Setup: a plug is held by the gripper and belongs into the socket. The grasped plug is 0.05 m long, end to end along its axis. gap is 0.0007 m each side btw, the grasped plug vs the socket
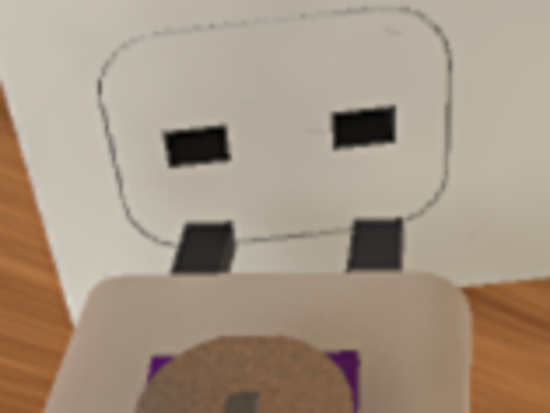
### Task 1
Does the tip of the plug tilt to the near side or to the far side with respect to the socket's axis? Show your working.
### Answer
Tip at (294, 230)
20 mm back along its center line: (274, 329)
If it were straight, that would be at (307, 342)
The difference has a component of 14.1 px to the near side
At about 5.77 px/mm, that's 14.1 / 5.77 = 2.4 mm
Its tail end leans asin(2.4 / 20) = 7° that way, so its tip points to the far side
Answer: Far side
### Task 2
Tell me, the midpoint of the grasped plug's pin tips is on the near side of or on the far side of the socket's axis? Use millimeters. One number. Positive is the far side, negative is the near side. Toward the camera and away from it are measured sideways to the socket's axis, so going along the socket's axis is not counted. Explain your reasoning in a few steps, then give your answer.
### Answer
Tip at (294, 230), socket at (280, 137)
Gap along the axis ≈ 11.0 mm
Pushed straight in, it lands at (288, 176)
Its miss has a component of 39.3 px to the far side
Scale that way ≈ 5.95 px/mm
Offset = 39.3 / 5.95 = 6.6 mm
Answer: 6.6
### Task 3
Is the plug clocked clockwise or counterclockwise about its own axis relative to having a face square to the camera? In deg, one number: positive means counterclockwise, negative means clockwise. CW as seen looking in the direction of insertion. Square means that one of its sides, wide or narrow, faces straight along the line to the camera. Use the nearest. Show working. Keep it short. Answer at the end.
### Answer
Across its tip, its midline runs from (188, 232) to (404, 228)
Square to the camera, that would run from (187, 208) to (401, 252)
So it's rolled about 15° counterclockwise
Answer: 15
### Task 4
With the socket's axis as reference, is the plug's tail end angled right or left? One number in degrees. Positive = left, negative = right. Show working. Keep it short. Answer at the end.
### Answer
Tip at (294, 230)
20 mm back along its center line: (274, 329)
If it were straight, that would be at (307, 342)
The difference has a component of 30.9 px left
At about 8.41 px/mm, that's 30.9 / 8.41 = 3.7 mm
Its tail end leans asin(3.7 / 20) = 11° that way, so its tip points right
Answer: 11
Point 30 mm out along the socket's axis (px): (297, 298)
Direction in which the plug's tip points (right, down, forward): [0.13, -0.68, 0.72]
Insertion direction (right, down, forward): [-0.06, -0.76, 0.65]
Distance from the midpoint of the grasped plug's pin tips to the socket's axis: 6.6 mm
